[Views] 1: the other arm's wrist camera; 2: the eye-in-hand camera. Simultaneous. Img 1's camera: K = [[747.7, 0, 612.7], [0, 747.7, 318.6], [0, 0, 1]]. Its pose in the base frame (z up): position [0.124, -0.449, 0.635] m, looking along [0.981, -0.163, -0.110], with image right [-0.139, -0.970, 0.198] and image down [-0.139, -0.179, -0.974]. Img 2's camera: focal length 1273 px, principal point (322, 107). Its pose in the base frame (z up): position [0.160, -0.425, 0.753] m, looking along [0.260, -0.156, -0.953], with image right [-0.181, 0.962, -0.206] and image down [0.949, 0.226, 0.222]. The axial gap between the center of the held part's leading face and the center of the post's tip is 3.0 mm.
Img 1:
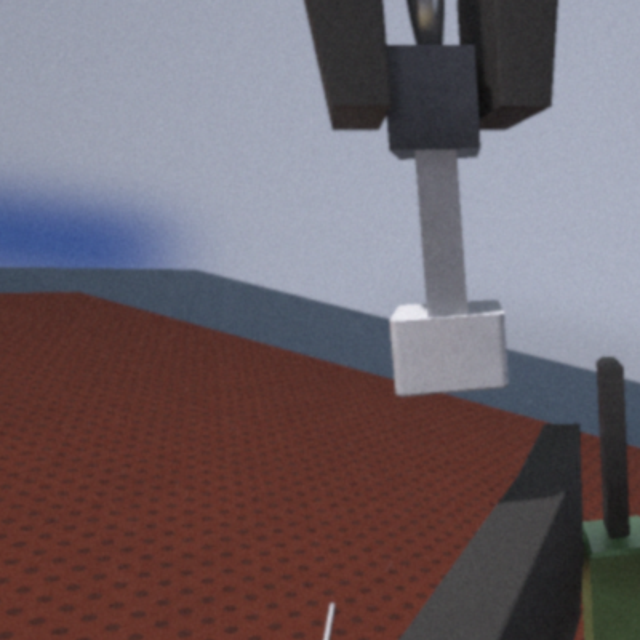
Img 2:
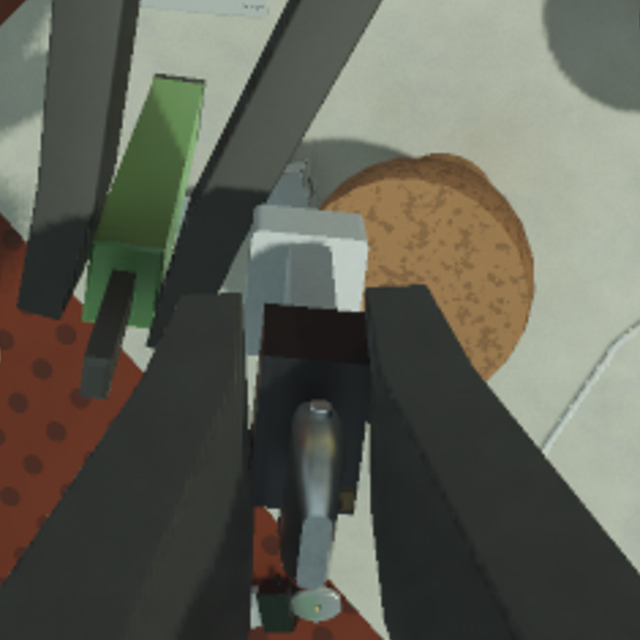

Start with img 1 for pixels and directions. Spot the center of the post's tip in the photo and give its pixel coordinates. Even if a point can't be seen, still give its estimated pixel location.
(609, 359)
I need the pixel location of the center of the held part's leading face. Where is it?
(453, 379)
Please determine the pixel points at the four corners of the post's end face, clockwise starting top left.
(601, 357), (613, 356), (618, 361), (605, 362)
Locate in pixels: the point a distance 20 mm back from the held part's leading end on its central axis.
(441, 218)
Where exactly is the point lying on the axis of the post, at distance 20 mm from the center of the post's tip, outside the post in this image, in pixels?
(604, 230)
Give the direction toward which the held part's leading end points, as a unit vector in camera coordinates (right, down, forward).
[0.04, 0.99, 0.15]
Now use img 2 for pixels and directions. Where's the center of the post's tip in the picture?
(94, 381)
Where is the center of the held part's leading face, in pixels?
(302, 267)
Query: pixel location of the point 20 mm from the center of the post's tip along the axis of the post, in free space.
(68, 468)
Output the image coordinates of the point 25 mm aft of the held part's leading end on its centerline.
(306, 365)
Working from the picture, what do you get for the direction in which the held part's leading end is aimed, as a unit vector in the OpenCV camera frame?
[-0.03, -0.27, 0.96]
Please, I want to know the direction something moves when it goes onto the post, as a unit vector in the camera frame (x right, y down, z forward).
[-0.03, -0.27, 0.96]
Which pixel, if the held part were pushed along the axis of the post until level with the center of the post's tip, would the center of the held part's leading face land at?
(302, 258)
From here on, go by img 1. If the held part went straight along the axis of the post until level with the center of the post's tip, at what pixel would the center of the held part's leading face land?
(455, 402)
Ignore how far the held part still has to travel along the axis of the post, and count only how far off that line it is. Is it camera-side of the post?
Yes.
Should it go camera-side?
No.
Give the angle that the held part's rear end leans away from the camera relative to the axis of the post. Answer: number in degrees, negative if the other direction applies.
0
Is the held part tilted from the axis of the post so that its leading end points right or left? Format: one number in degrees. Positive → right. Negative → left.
0
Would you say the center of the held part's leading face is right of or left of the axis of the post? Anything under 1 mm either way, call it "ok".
Left
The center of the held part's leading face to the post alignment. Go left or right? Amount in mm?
21.8 mm right
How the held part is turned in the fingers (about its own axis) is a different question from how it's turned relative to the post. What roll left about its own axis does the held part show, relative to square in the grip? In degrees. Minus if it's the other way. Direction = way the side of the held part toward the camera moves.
+9
